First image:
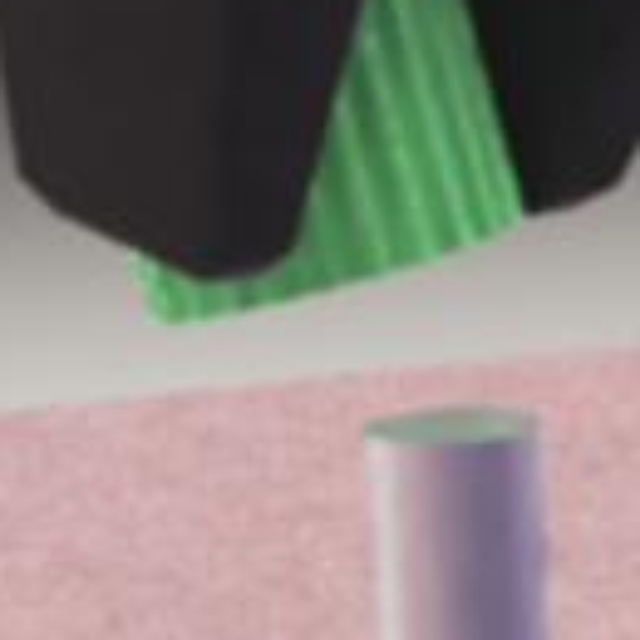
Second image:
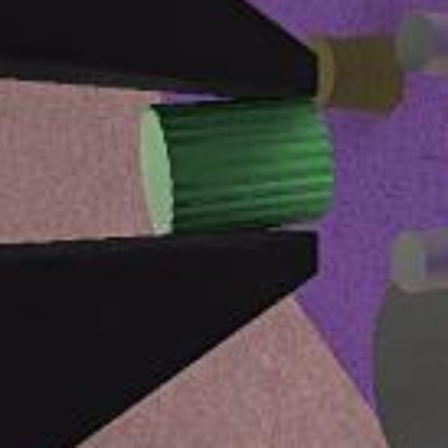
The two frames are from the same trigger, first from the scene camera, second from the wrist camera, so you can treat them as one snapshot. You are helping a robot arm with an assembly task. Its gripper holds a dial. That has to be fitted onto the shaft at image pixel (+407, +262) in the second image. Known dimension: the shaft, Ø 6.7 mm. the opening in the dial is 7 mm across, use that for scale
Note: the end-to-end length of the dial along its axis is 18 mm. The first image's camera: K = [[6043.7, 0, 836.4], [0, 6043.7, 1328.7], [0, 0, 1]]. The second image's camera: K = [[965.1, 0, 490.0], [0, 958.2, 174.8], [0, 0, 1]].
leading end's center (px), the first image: [337, 269]
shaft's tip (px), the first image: [451, 425]
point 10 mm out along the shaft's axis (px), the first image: [434, 154]
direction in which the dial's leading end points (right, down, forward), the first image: [0.26, 0.93, 0.28]
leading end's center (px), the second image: [309, 157]
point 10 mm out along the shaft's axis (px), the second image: [330, 271]
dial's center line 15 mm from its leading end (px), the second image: [180, 171]
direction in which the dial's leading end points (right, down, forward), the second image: [0.85, -0.11, 0.51]
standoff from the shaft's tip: 3 mm
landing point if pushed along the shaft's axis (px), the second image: [327, 157]
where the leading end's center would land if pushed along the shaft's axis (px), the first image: [342, 335]
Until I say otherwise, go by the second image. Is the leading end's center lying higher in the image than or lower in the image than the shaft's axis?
higher
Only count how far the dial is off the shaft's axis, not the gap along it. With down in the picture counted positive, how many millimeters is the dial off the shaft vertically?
-13 mm
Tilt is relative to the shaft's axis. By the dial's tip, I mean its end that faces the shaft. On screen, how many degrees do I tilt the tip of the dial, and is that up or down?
3°, down
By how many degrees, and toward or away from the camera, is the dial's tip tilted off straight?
13 degrees, toward the camera.
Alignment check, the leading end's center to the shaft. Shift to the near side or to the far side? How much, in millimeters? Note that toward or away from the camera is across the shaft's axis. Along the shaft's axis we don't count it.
near side, 14 mm
